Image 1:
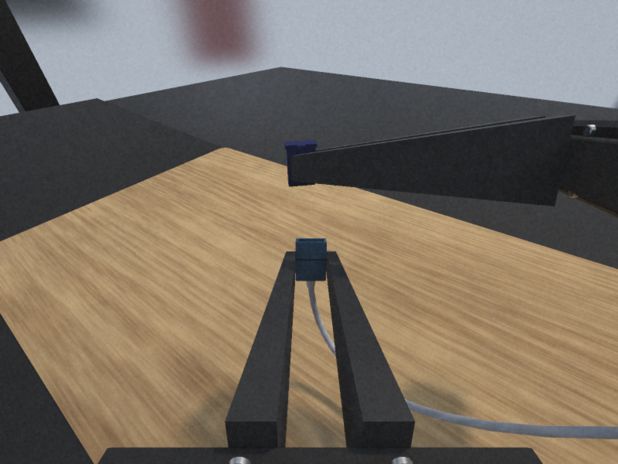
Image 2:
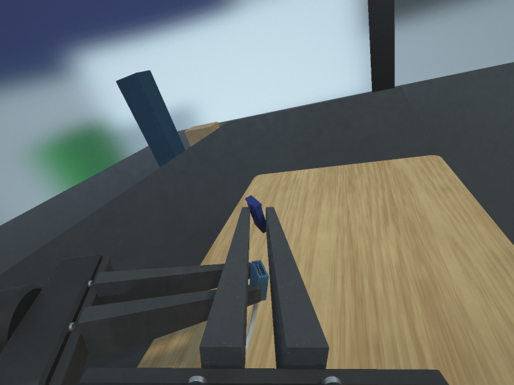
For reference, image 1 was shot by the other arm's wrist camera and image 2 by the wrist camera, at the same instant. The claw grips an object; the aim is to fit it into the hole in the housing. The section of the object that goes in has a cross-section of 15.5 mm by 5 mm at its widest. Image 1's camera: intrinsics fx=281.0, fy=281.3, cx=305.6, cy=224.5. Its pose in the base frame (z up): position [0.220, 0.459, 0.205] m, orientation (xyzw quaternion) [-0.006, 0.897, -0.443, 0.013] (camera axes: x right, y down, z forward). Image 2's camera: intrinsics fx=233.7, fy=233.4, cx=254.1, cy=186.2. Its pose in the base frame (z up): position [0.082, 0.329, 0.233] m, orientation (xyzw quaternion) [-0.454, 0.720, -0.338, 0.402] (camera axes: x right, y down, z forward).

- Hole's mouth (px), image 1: [311, 240]
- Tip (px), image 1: [301, 184]
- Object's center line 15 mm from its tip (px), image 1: [300, 160]
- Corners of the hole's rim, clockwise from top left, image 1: [298, 238], [323, 238], [323, 241], [298, 241]
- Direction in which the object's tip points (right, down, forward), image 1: [0.01, 0.80, 0.60]
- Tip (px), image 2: [261, 227]
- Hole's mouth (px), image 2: [259, 268]
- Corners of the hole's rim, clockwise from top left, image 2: [253, 262], [259, 261], [266, 274], [259, 275]
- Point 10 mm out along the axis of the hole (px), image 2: [260, 258]
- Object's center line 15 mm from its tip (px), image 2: [256, 211]
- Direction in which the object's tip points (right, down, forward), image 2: [0.27, 0.85, 0.45]
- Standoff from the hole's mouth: 34.9 mm
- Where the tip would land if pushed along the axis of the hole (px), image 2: [258, 263]
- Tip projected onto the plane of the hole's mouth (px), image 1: [301, 240]
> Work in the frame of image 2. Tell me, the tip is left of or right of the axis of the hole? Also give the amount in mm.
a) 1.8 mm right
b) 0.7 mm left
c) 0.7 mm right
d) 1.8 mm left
d
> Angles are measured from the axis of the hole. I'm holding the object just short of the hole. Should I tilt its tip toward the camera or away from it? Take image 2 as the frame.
Toward the camera.
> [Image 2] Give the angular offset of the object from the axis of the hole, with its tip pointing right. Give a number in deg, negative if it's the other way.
+19
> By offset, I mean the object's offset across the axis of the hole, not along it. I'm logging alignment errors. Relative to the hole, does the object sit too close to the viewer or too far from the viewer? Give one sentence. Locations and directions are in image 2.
It sits too far from the viewer.
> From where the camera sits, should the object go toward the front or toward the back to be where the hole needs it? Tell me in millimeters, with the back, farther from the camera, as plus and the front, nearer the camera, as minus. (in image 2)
-5.4 mm
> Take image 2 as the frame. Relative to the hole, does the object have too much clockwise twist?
No.
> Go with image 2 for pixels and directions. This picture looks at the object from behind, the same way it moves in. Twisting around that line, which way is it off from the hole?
Counterclockwise.
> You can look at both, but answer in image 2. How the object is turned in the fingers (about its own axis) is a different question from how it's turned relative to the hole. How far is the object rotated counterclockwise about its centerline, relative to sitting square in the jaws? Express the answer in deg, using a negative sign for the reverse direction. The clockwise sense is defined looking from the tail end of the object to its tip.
+26
